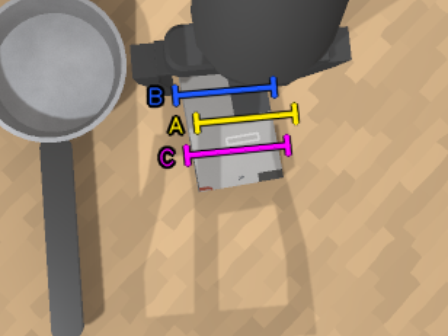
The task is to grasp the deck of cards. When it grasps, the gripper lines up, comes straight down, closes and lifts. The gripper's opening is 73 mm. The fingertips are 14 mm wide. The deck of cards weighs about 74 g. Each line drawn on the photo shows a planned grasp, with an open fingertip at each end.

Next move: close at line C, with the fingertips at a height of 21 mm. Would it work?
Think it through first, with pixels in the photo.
Open fingertips: (187, 155) and (287, 145)
Way in: clear.
Between the pads: nothing. They close 4 mm short of it.
Answer: No
